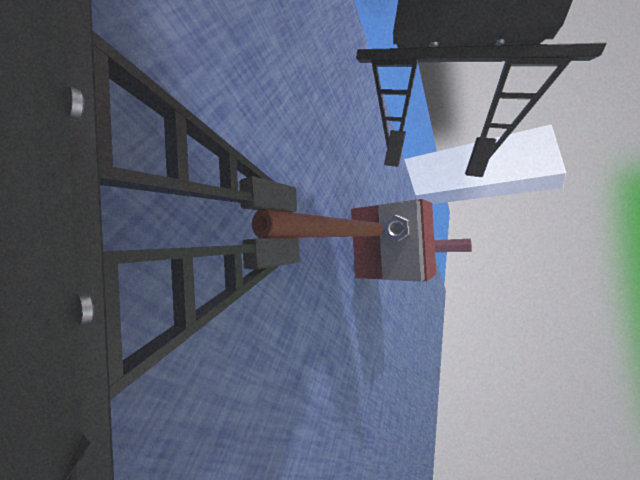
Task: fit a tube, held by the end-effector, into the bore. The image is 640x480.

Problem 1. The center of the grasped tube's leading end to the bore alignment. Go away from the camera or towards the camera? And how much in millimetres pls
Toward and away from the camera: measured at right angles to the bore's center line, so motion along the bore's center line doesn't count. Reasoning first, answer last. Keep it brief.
Tip at [376, 229], bore at [396, 228]
Gap along the axis ≈ 37.5 mm
Pushed straight in, it lands at [391, 229]
Its miss has a component of 4.5 px away from the camera
Scale that way ≈ 1.06 px/mm
Offset = 4.5 / 1.06 = 4.2 mm
Answer: towards, 4.2 mm
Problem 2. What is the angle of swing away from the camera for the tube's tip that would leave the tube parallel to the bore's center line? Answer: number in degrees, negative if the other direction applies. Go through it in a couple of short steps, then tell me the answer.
If it were straight, the tube would be seen about 22° from end-on
It's seen about 19° from end-on
Its back end leans 22 - 19 = 3° towards the camera, so its tip points away from the camera
Answer: -3
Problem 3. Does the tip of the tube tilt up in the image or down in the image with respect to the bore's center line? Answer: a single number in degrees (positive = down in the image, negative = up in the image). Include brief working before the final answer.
Tip at [376, 229]
50 mm back along its center line: [350, 228]
If it were straight, that would be at [346, 229]
The difference has a component of 1.4 px up in the image
At about 1.52 px/mm, that's 1.4 / 1.52 = 0.9 mm
Its back end leans asin(0.9 / 50) = 1° that way, so its tip points down in the image
Answer: 1
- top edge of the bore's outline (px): [396, 221]
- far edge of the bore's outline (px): [389, 228]
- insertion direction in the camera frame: [0.59, -0.04, 0.80]
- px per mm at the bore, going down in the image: 1.1
